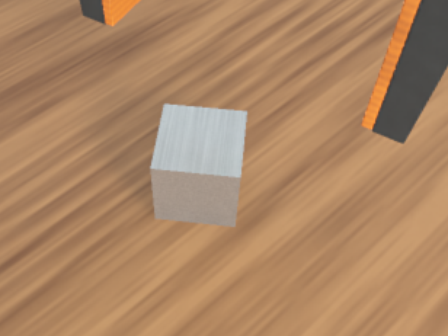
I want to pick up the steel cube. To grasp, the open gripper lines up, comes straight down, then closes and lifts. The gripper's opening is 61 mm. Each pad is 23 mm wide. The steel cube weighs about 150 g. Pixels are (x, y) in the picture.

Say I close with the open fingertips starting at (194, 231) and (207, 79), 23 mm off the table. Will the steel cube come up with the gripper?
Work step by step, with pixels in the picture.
Way in: clear.
The fingers overlap it by 4 mm from their tips.
Width at the pads: 27 mm
Once gripped, the pads press on it head-on.
Weight: about 150 g
Center of mass: (200, 166), 0 mm horizontally from the middle of where it's gripped
The pads can hold that.
Answer: Yes
